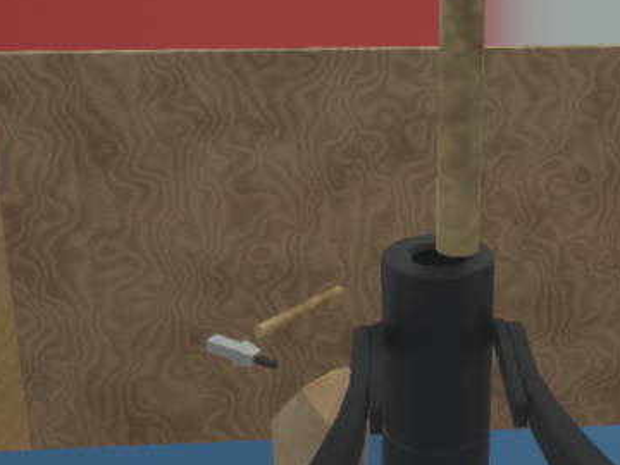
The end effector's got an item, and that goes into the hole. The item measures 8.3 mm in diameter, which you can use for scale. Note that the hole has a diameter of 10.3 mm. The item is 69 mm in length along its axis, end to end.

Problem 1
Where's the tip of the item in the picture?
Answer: (457, 248)
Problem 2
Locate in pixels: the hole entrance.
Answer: (438, 253)
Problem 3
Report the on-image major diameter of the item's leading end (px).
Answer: 43 px
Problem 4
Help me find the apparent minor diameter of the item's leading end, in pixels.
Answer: 16 px
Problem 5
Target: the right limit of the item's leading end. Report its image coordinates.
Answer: (478, 249)
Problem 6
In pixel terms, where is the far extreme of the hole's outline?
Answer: (438, 244)
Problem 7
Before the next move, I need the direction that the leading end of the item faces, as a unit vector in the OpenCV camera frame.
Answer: [-0.02, 0.98, 0.17]
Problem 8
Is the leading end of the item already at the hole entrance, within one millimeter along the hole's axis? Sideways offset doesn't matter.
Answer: yes
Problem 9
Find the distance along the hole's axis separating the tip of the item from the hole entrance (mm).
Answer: 0.4 mm
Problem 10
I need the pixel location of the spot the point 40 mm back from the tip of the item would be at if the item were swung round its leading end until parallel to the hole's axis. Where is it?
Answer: (461, 42)
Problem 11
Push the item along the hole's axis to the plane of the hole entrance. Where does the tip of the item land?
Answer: (457, 250)
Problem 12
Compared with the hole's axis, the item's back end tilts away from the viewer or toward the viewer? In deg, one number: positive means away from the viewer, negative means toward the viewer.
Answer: 1
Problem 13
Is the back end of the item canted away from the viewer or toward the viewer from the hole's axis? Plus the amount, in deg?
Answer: away, 1°
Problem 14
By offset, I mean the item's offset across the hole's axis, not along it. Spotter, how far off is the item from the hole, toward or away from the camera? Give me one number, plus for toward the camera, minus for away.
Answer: -1.8 mm
